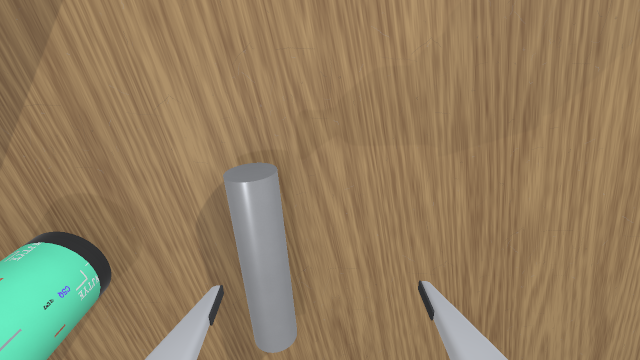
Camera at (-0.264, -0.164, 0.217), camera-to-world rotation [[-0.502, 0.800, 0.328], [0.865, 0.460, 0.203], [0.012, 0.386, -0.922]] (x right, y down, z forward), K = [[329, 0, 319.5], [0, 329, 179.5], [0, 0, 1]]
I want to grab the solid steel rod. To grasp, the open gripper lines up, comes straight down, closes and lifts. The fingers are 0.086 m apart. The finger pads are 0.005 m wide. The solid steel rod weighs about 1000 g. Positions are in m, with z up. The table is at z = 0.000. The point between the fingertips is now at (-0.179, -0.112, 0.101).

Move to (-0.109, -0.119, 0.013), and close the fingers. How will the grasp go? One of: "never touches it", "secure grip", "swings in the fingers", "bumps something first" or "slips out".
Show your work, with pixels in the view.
Open fingertips: (207, 268) and (321, 266)
Their height above the table: 0.013 m
Way in: clear.
The fingers overlap it by 0.022 m from their tips.
Width at the pads: 0.034 m
Once gripped, the pads press on it head-on.
Weight: about 1000 g
Center of mass: (264, 262), 0.008 m horizontally from the middle of where it's gripped
The pads can hold that.
Answer: secure grip
